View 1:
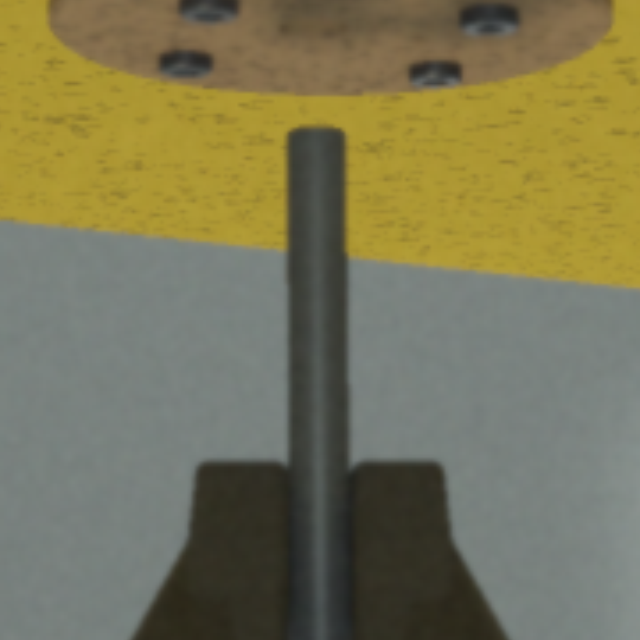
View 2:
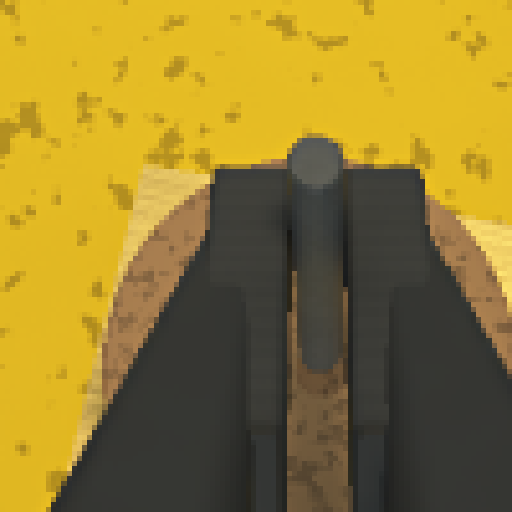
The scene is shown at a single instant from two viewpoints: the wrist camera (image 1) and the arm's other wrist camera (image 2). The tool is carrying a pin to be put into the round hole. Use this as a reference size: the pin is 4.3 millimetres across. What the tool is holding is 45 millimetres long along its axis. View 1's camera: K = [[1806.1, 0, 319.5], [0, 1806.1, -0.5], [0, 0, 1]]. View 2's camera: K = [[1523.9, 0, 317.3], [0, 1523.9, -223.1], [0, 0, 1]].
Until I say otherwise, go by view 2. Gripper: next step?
It's lined up and straight, so push it straight in.
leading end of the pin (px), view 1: [316, 130]
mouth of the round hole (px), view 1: [314, 28]
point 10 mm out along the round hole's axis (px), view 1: [314, 164]
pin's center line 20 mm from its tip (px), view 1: [318, 416]
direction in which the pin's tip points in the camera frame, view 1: [-0.01, -0.96, 0.27]
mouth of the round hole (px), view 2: [321, 371]
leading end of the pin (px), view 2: [320, 348]
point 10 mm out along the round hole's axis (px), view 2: [321, 340]
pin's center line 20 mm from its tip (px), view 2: [318, 277]
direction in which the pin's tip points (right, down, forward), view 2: [0.01, 0.60, 0.80]
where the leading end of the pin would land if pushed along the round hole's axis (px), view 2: [320, 371]
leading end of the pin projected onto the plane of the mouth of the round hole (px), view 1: [316, 28]
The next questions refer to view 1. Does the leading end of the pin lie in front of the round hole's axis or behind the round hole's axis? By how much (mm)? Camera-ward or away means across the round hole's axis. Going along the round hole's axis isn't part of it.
0 mm
